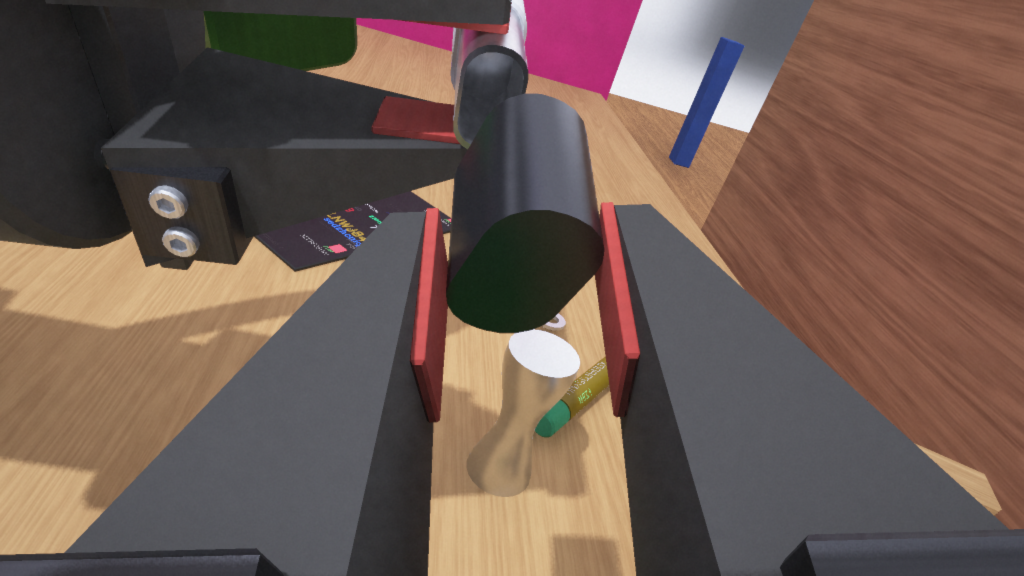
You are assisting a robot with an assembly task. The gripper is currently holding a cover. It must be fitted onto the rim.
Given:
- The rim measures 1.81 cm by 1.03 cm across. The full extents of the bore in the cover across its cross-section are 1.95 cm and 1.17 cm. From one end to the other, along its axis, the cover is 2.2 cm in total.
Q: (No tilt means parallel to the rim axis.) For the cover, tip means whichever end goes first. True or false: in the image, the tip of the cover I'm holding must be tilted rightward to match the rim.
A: False
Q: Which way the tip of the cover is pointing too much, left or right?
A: It points too much to the right.
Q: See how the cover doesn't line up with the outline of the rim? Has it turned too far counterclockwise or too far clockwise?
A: clockwise
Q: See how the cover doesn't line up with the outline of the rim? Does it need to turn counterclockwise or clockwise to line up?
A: counterclockwise
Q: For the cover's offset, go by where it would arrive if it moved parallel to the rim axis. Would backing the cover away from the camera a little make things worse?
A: Yes
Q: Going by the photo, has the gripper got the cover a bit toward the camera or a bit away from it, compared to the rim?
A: A bit away from the camera, 2 mm.
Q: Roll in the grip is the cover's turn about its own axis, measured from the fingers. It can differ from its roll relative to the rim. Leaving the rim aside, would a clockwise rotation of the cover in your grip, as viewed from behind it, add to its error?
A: Yes
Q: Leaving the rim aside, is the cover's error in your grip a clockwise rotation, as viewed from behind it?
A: Yes
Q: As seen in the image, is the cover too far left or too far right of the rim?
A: Too far right
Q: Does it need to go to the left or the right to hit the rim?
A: left
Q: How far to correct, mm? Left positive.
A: 4 mm
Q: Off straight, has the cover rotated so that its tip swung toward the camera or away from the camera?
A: Toward the camera
